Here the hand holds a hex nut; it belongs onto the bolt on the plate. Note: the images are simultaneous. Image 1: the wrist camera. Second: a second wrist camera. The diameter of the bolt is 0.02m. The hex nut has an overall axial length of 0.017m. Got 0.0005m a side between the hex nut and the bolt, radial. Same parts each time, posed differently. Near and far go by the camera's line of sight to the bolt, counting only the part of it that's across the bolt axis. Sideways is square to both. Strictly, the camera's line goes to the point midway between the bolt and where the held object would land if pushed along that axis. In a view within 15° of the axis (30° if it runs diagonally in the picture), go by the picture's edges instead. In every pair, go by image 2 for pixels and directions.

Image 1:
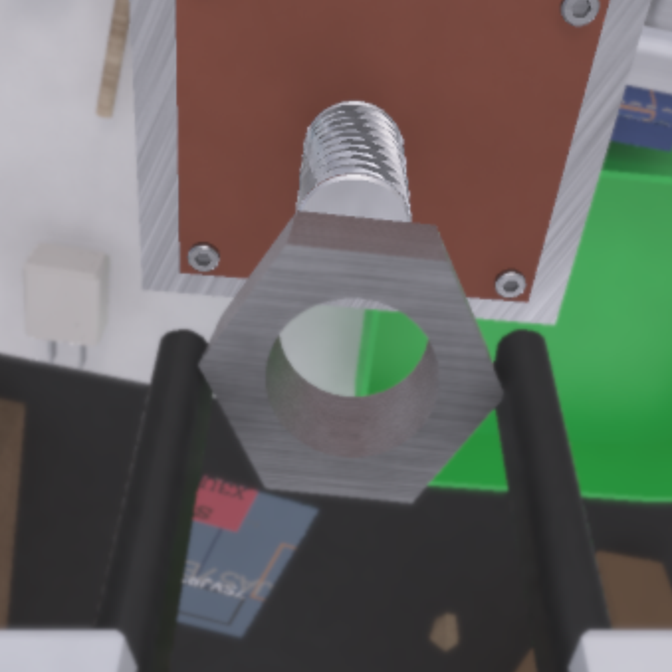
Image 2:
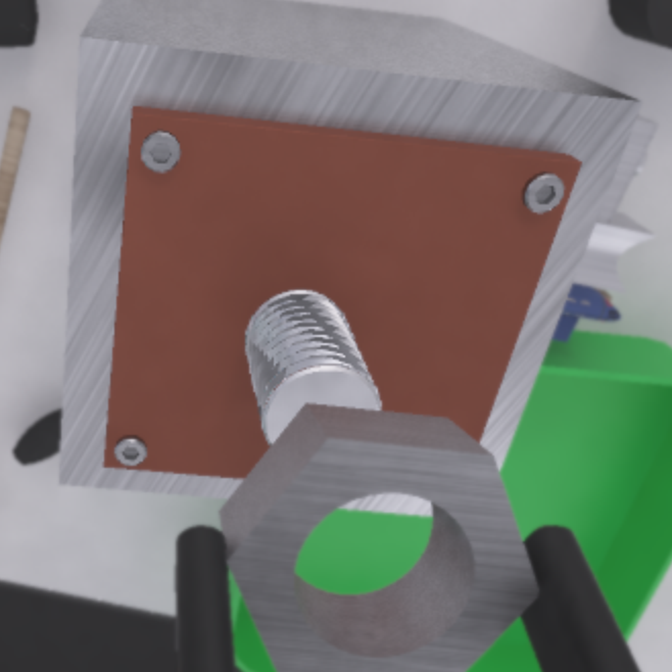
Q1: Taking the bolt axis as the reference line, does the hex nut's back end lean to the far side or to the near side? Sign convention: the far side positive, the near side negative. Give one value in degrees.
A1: -15
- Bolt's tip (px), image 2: (322, 420)

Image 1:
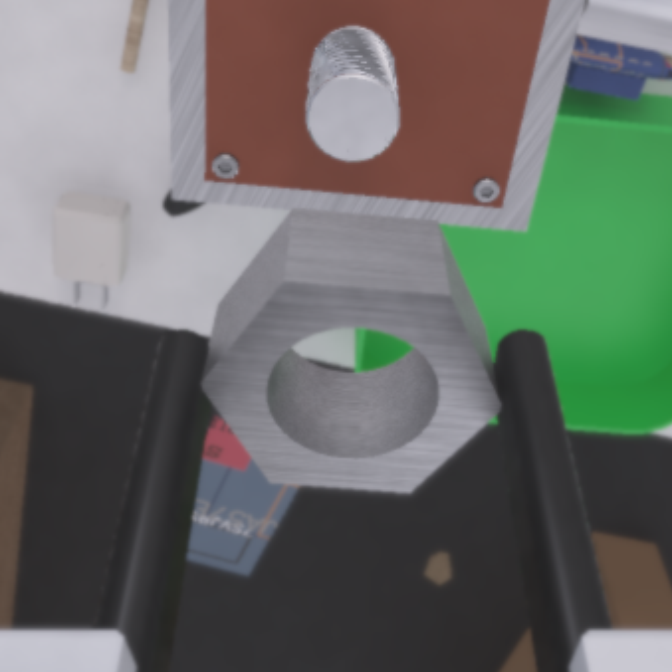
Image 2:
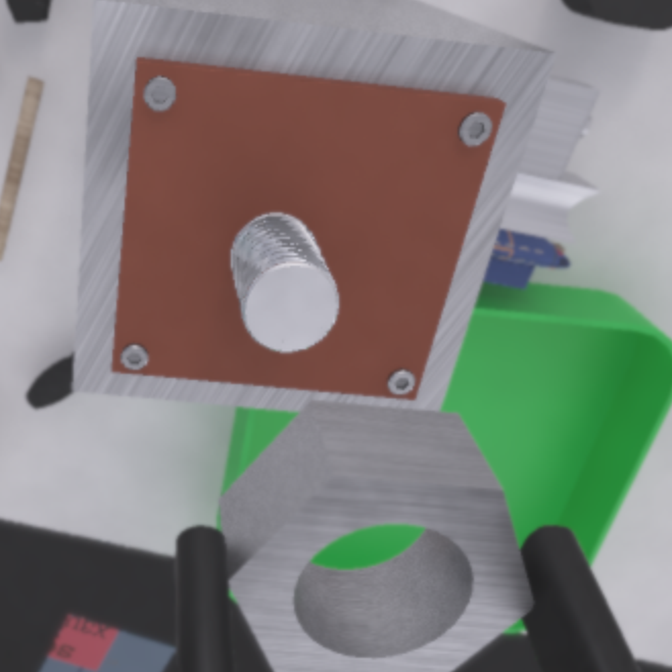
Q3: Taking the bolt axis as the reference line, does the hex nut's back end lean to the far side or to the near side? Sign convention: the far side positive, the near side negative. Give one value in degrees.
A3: 0
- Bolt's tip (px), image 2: (290, 309)

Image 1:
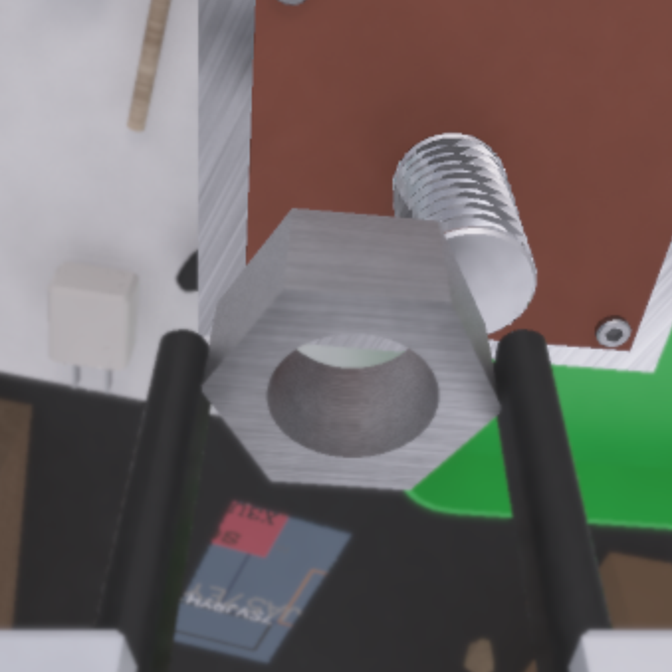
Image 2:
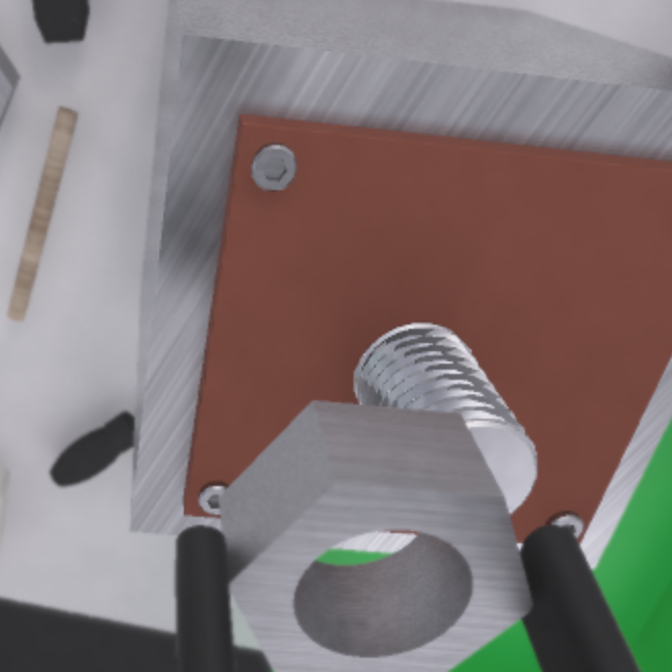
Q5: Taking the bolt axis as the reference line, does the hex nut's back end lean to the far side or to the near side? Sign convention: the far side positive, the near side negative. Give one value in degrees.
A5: 2
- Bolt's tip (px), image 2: (468, 482)

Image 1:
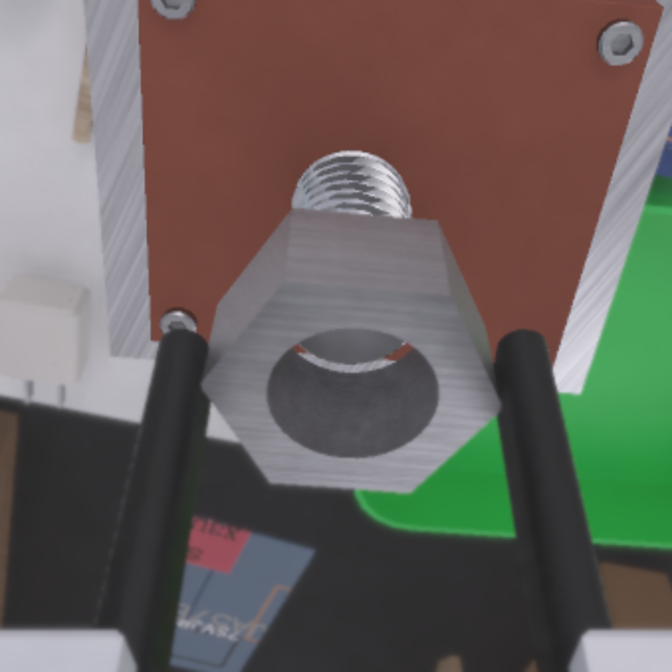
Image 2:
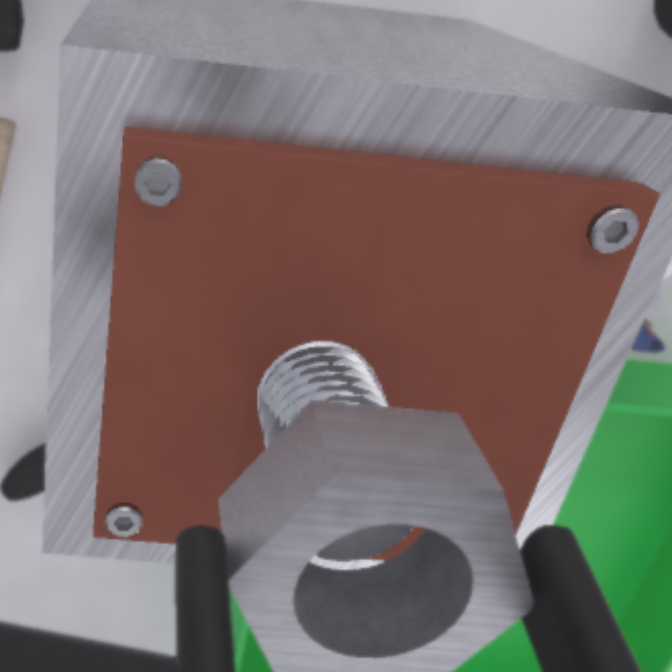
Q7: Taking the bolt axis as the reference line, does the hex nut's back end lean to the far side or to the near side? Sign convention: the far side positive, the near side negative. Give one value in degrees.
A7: 0
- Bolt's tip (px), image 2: (352, 508)

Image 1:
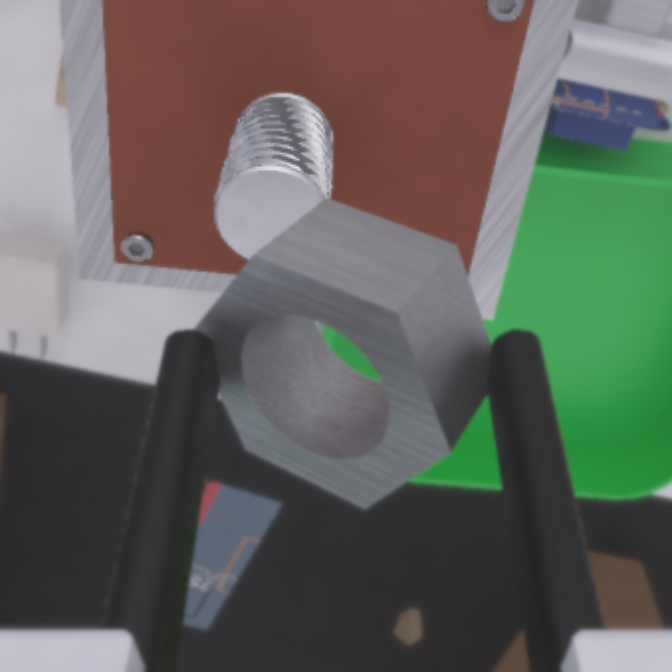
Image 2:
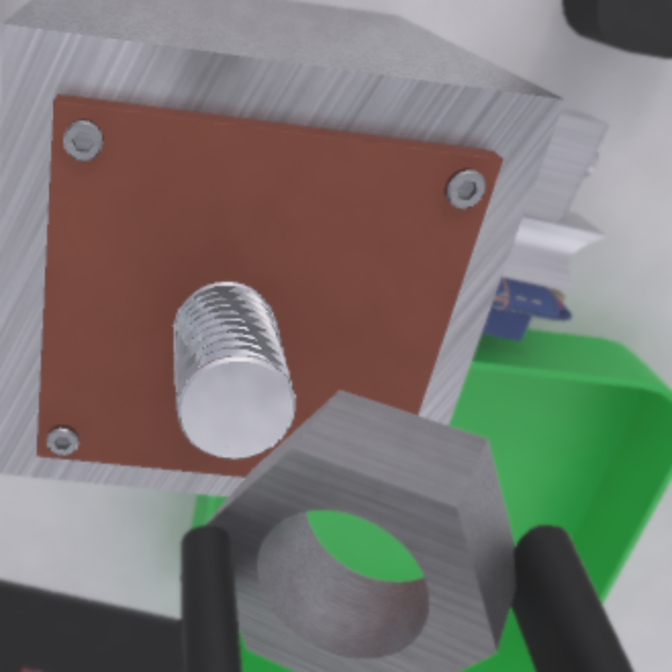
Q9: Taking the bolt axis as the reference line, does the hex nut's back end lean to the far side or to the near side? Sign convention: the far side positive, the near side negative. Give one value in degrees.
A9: -11
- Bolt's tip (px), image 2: (236, 411)
